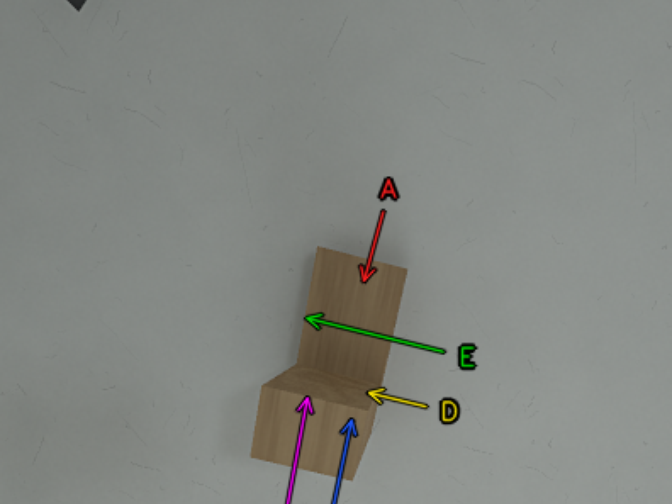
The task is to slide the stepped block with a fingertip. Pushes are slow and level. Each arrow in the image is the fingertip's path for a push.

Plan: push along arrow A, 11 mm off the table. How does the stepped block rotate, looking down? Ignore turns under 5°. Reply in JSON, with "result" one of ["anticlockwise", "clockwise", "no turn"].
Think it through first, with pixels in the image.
The push goes from (383, 211) to (364, 280).
In the image, it goes mostly down.
The center of mass is at (334, 382). Projected to the push's height, it's at (339, 376).
The push's line passes through the center of mass.
Pushing down, through the center of mass, slides it with almost no turn.
Answer: {"result": "no turn"}
